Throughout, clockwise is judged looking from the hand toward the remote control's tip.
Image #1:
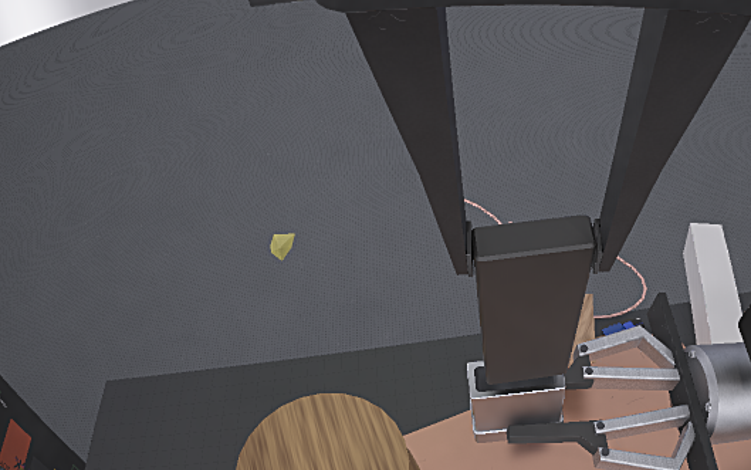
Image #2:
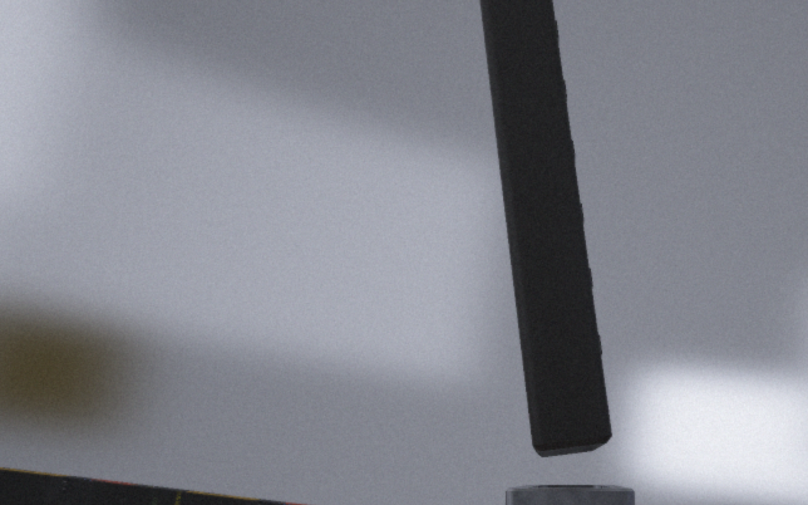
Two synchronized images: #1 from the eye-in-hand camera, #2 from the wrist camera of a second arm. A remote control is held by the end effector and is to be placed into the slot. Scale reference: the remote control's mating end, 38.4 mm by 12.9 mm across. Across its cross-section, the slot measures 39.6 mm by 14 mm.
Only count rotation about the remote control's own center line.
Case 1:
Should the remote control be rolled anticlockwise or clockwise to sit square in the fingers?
clockwise

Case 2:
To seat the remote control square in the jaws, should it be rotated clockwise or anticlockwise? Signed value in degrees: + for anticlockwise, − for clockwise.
-7.1
